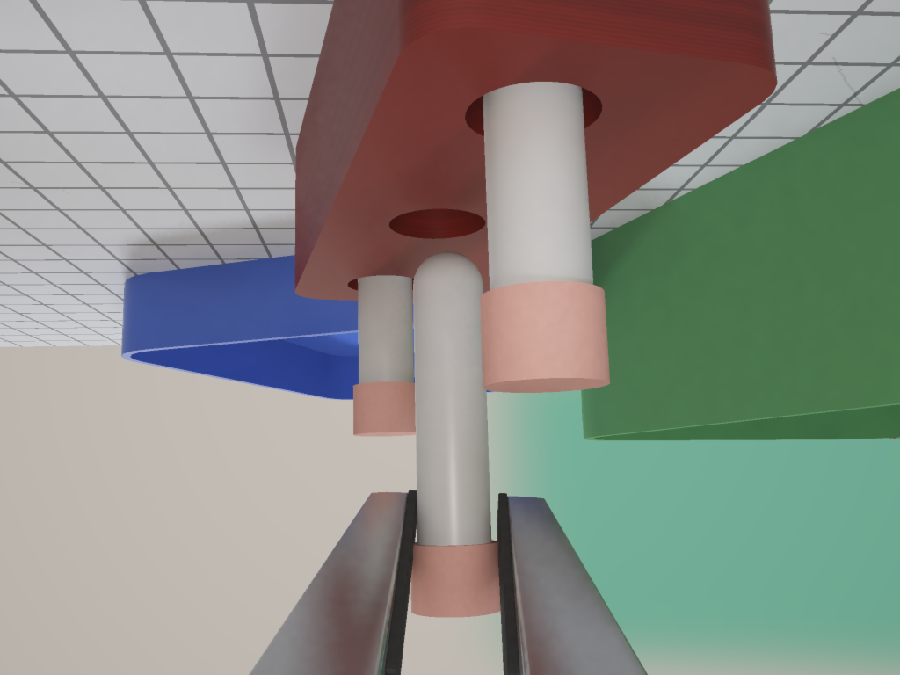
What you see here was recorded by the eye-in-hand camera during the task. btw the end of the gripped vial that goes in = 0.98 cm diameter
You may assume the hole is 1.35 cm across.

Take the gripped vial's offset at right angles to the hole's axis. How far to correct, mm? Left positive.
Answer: 1.3 mm
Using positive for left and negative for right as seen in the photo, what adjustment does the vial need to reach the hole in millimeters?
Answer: +1.3 mm
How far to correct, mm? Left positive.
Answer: 1.3 mm
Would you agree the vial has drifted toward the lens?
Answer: No
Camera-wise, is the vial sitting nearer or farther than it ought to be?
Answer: farther
